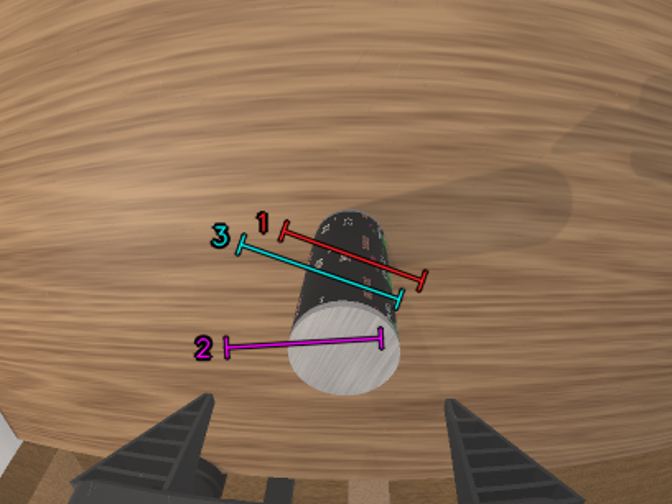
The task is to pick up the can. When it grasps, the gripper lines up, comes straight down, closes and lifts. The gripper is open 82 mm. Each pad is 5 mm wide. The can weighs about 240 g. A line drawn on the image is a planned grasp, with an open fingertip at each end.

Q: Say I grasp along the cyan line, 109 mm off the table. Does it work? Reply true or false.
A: false
